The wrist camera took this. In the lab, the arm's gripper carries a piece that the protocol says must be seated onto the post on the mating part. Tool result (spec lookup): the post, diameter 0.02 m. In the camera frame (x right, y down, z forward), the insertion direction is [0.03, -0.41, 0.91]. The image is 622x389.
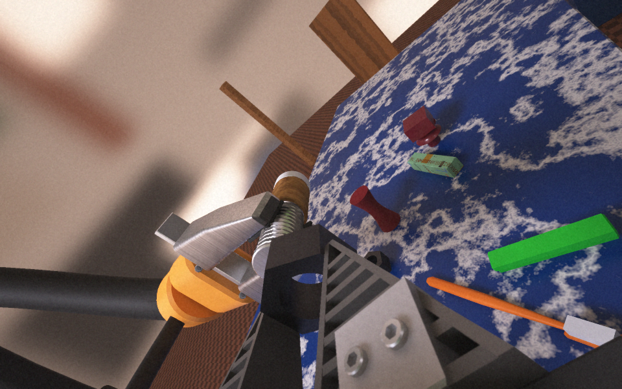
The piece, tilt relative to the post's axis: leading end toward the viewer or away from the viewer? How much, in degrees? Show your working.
Leading end at (310, 263)
10 mm back along its center line: (310, 282)
If it were straight, that would be at (309, 281)
The difference has a component of 0.9 px away from the viewer
At about 2.24 px/mm, that's 0.9 / 2.24 = 0.4 mm
Its back end leans asin(0.4 / 10) = 2° that way, so its leading end points toward the viewer
So: toward, 2 degrees
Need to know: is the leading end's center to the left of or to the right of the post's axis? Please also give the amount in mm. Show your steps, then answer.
Leading end at (310, 263), post at (275, 264)
Gap along the axis ≈ 3.8 mm
Pushed straight on, it lands at (310, 257)
Its miss has a component of 34.2 px to the right
Scale that way ≈ 2.5 px/mm
Offset = 34.2 / 2.5 = 13.7 mm
So: right, 13.7 mm
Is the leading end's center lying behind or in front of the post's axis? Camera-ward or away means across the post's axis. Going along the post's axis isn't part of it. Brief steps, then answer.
Leading end at (310, 263), post at (275, 264)
Gap along the axis ≈ 3.8 mm
Pushed straight on, it lands at (310, 257)
Its miss has a component of 11.9 px toward the viewer
Scale that way ≈ 2.04 px/mm
Offset = 11.9 / 2.04 = 5.8 mm
So: in front
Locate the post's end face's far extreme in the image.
(273, 282)
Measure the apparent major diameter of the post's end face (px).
45 px
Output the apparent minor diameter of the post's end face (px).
36 px
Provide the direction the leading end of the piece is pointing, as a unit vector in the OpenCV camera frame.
[0.00, -0.45, 0.89]
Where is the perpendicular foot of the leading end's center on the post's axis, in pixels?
(273, 270)
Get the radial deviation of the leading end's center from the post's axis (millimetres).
14.9 mm
